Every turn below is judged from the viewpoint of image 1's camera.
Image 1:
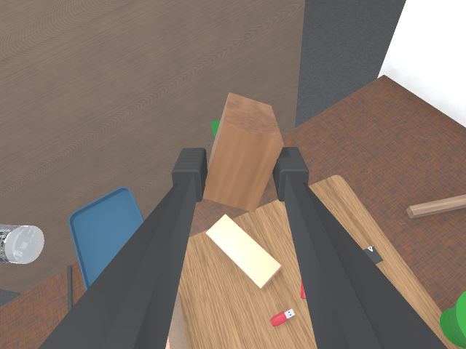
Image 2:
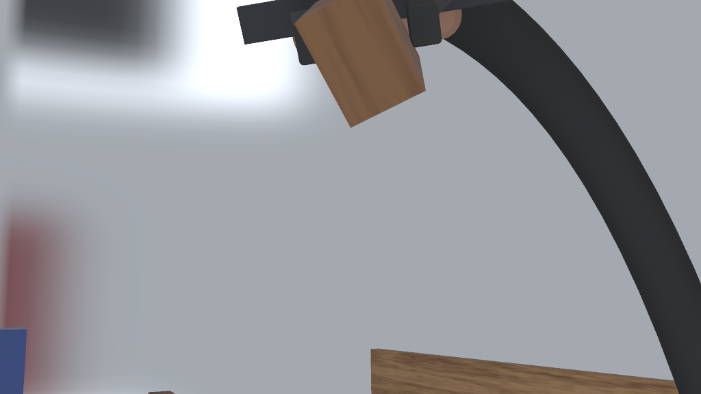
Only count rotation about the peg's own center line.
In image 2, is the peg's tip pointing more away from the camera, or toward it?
toward

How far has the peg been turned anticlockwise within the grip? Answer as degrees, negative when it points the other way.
-18

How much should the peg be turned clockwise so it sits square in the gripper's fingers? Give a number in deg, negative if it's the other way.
-18
